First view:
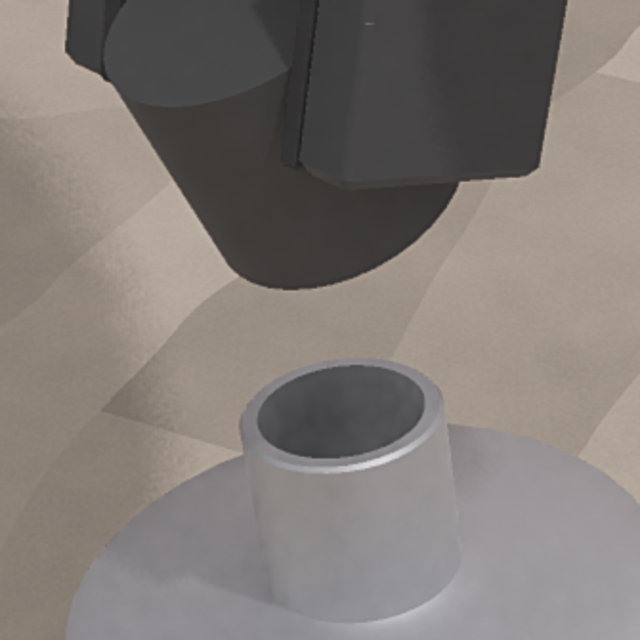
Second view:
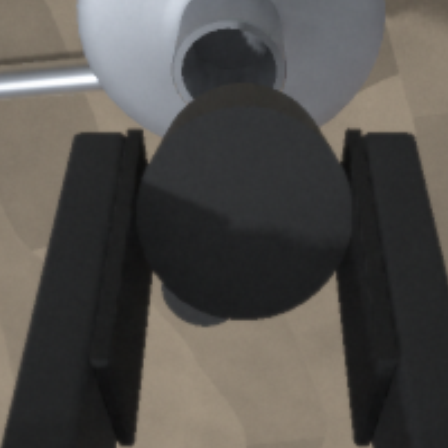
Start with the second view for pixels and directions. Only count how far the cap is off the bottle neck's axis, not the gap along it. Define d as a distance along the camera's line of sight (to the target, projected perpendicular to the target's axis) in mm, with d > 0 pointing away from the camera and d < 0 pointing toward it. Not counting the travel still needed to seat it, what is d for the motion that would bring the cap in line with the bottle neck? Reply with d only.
-5.6

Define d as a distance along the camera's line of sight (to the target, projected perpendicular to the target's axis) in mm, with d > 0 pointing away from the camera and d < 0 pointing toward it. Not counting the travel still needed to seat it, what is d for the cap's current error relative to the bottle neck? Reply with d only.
5.6

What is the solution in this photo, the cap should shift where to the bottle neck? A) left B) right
A

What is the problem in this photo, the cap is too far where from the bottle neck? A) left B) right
B

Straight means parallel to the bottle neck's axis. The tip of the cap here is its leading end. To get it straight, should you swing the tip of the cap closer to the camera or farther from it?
closer
